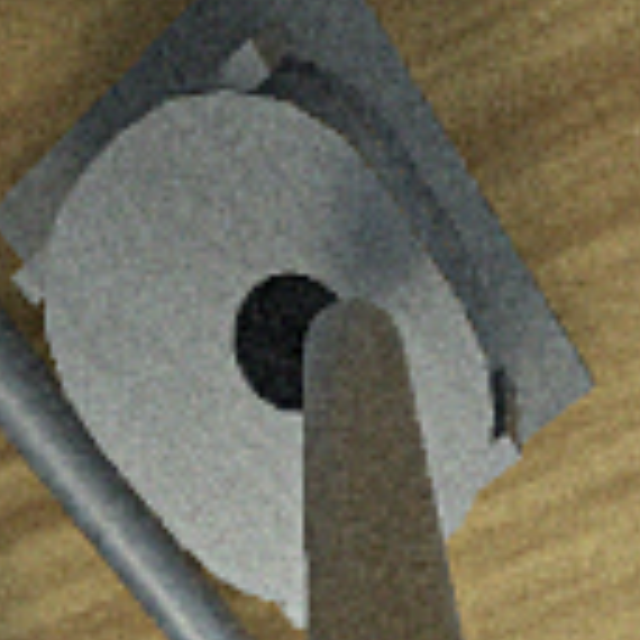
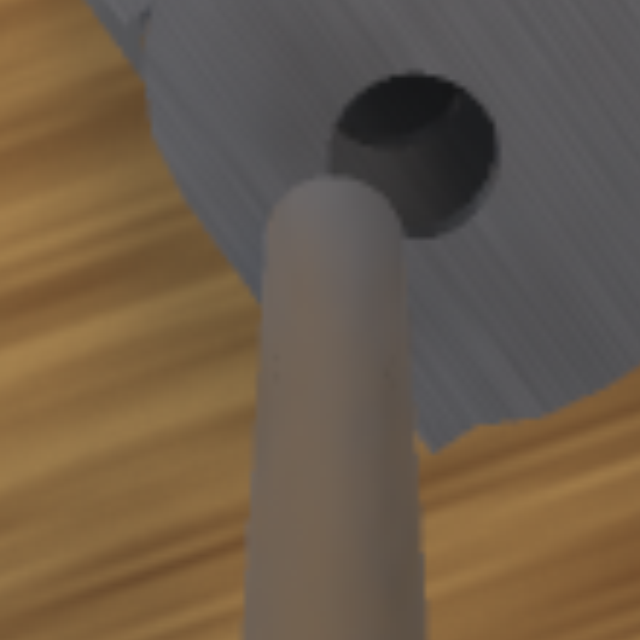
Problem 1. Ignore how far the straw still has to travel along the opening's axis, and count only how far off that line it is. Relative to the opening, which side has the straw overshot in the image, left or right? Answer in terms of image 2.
Left
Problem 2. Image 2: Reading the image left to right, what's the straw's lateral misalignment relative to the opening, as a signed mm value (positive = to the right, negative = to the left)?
-7.1 mm
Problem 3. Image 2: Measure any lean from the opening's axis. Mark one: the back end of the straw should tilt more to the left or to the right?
right
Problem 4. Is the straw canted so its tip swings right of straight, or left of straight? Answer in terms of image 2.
Right
